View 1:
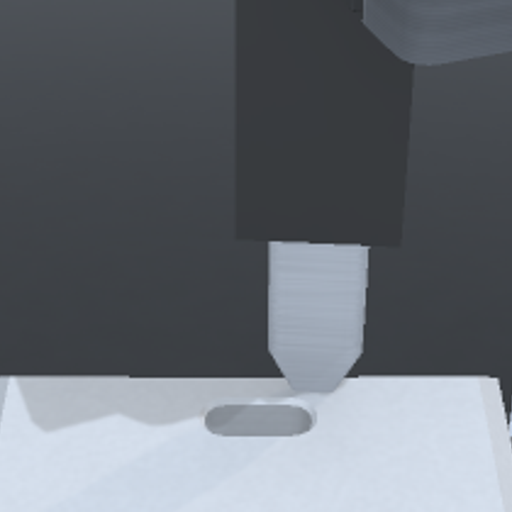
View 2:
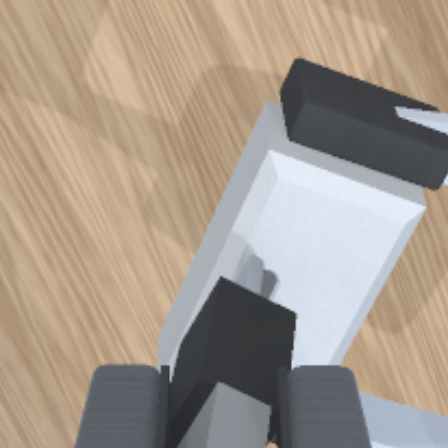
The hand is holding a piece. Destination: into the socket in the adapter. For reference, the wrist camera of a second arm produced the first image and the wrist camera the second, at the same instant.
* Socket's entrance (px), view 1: (258, 416)
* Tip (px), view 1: (313, 387)
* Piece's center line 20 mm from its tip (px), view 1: (321, 181)
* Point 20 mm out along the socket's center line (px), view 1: (260, 223)
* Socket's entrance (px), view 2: (257, 296)
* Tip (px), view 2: (249, 264)
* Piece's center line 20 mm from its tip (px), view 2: (236, 337)
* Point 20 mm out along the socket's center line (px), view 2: (259, 376)
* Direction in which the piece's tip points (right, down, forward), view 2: [0.09, -0.52, 0.85]
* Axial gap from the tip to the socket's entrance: 0.2 mm
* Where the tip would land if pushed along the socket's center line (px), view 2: (249, 264)
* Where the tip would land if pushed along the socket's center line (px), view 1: (313, 389)
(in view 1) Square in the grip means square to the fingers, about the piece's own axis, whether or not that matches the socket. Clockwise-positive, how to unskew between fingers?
-26°
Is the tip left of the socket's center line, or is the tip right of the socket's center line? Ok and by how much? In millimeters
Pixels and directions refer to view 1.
4.6 mm right
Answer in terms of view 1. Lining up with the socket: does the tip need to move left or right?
Left
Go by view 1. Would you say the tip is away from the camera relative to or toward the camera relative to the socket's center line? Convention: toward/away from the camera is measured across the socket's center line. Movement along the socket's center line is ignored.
Away
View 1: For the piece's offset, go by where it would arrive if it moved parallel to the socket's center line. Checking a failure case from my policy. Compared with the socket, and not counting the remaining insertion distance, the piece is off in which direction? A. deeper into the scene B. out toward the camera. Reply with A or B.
A
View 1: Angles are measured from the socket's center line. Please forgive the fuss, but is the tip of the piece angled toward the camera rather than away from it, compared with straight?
Yes
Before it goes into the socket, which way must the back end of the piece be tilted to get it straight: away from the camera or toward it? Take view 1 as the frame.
The back end must be tilted 6° toward the camera.
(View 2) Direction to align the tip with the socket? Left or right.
Right
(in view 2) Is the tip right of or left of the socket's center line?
Left
